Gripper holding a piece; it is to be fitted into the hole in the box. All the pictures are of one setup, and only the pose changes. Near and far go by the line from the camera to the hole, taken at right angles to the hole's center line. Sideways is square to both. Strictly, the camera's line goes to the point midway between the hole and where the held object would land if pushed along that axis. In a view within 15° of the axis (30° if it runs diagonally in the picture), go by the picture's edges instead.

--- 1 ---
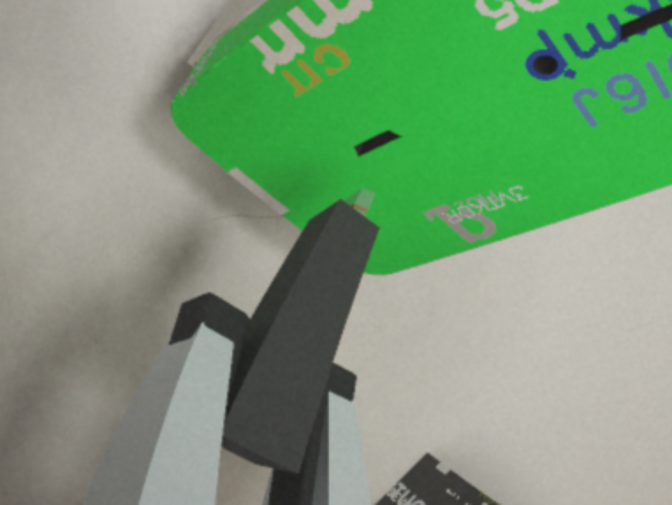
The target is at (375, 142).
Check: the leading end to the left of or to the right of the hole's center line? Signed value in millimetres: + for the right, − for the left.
0

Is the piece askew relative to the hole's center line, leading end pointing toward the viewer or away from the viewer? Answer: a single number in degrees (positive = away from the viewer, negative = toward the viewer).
-4

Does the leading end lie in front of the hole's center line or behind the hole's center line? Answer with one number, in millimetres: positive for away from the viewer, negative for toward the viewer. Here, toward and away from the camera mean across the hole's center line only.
2

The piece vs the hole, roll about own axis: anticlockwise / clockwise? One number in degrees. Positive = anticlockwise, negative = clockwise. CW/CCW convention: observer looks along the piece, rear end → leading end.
13

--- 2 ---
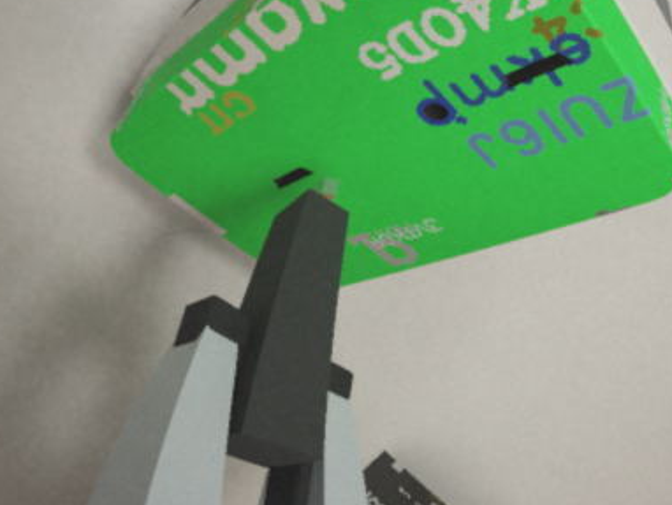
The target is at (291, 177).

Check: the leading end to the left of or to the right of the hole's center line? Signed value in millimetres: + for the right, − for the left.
5

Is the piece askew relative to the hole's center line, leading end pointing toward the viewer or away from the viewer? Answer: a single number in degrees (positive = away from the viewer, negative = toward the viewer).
3

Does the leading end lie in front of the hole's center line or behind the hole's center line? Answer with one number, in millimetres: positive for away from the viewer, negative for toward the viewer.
-9

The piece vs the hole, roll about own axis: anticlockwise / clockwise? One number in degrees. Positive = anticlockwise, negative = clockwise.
10

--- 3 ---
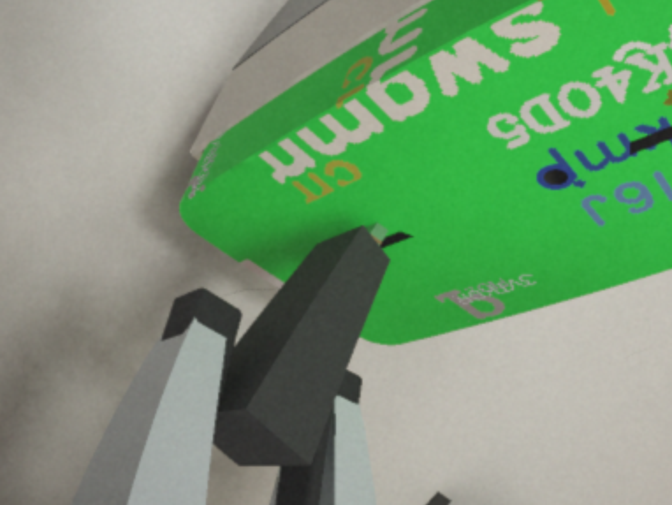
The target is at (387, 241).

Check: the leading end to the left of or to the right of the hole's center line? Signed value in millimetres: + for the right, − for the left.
-5

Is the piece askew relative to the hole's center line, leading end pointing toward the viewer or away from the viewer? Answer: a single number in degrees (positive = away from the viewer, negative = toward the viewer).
12

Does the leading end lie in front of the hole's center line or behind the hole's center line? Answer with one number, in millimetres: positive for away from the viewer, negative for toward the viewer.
-2

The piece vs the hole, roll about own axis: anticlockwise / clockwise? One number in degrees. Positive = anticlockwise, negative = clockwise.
0

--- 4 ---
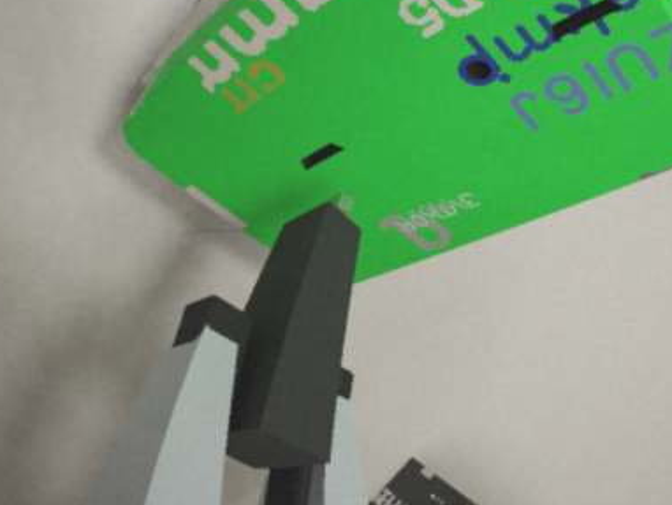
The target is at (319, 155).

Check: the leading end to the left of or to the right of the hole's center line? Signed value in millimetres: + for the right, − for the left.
4

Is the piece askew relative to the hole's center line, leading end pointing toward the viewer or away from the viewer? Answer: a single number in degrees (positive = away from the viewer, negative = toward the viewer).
5

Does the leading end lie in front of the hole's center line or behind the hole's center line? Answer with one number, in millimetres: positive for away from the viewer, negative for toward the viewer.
3

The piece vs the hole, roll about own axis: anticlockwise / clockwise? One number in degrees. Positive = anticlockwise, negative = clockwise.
-2

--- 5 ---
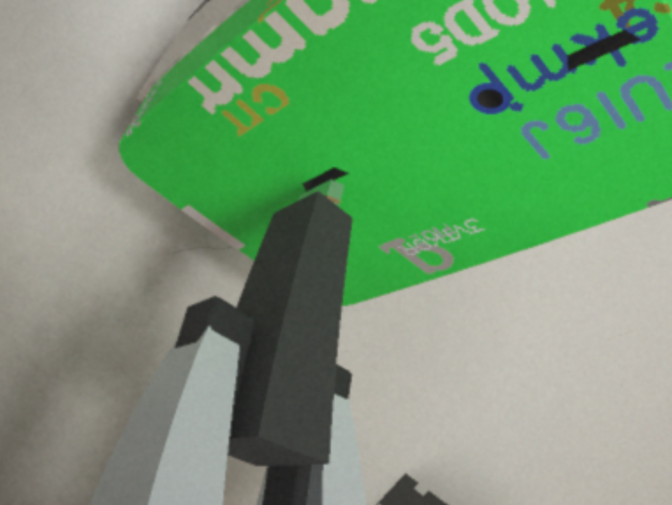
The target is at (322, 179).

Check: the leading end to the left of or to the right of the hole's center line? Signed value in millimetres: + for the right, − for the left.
0

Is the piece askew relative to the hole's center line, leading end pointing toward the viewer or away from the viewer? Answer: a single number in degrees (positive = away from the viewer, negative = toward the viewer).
0

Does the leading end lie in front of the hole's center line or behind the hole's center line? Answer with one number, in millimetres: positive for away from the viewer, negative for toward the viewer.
0

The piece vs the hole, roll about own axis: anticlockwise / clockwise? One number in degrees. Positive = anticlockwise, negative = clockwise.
0

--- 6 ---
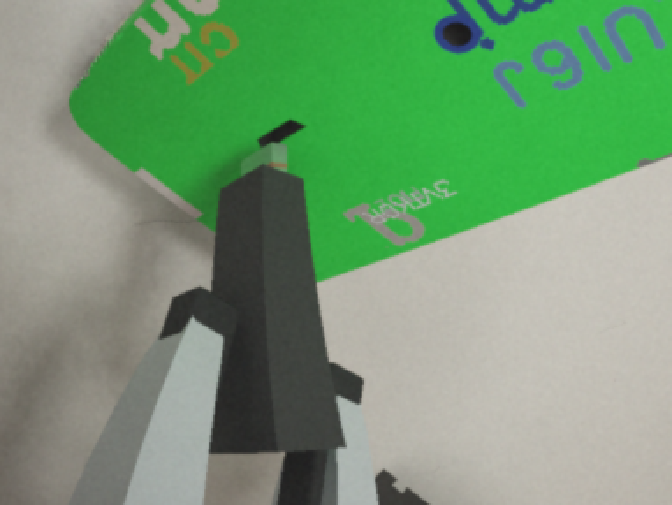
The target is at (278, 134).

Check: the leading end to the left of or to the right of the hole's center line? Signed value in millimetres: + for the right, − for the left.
-2

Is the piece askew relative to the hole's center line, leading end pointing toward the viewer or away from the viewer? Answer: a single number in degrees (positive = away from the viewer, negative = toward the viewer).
-9

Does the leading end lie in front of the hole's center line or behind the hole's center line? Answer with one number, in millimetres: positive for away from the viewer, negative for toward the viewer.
3

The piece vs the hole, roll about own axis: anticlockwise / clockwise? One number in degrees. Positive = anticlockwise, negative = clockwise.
0

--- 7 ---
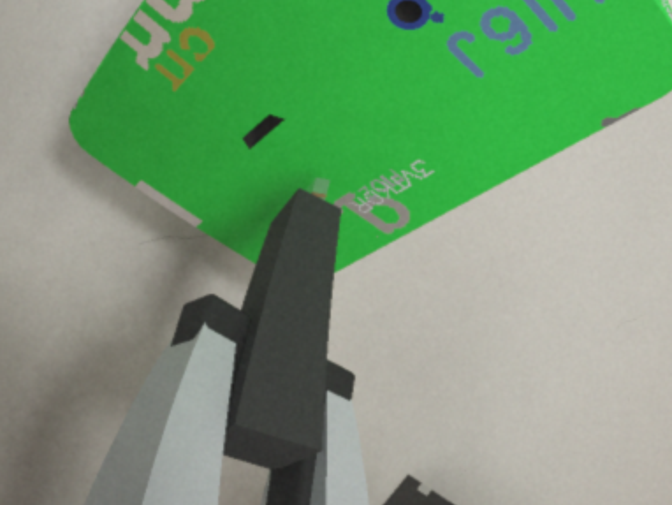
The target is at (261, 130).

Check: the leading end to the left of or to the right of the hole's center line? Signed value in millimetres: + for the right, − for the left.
12

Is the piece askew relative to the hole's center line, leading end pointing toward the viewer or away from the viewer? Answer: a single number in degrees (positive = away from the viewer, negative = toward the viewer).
0

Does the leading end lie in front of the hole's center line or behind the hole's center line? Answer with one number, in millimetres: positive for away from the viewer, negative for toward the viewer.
6

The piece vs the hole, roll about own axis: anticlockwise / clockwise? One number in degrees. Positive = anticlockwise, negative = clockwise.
11

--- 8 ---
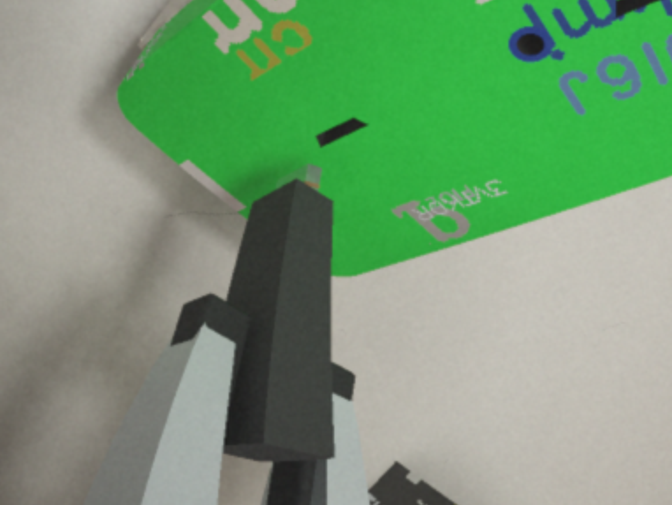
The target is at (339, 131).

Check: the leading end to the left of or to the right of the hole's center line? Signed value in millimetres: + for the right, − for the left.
-5

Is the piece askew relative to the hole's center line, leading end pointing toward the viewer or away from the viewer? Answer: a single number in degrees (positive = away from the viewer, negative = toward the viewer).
-4

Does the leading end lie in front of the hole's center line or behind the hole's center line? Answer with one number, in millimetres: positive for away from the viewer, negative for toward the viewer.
9

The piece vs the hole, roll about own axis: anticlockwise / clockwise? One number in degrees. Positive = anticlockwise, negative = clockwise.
3
